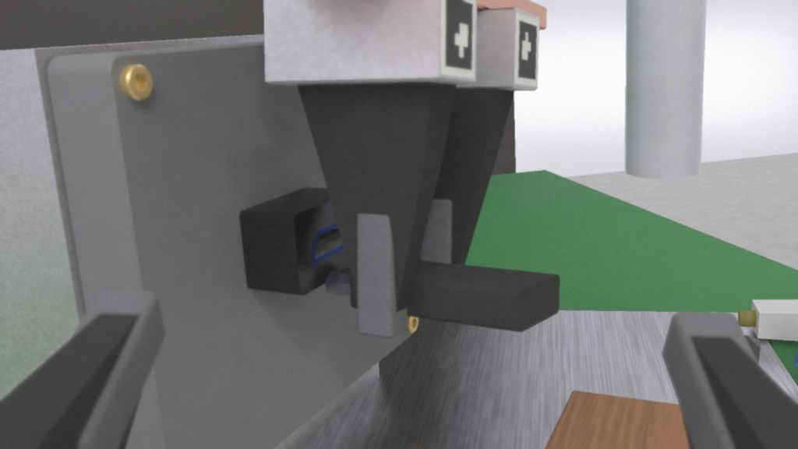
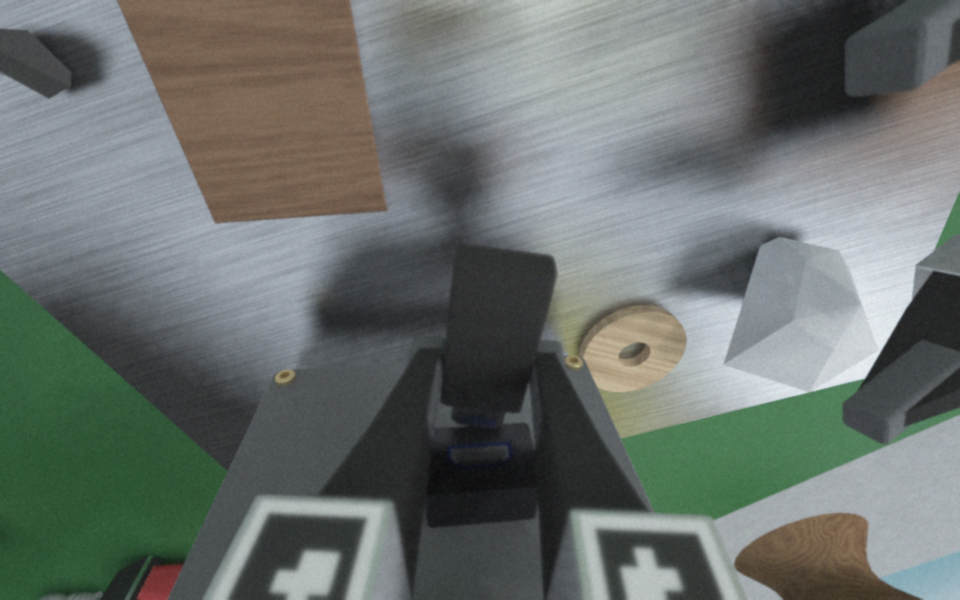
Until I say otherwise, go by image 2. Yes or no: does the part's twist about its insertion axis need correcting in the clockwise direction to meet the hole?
No
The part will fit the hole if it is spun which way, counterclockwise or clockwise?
counterclockwise
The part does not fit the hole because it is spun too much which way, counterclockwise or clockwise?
clockwise
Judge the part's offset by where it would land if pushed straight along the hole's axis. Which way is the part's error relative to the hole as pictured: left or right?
Left
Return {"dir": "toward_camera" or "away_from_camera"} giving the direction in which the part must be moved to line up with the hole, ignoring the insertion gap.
{"dir": "toward_camera"}
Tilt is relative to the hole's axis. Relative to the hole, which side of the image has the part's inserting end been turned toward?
Left
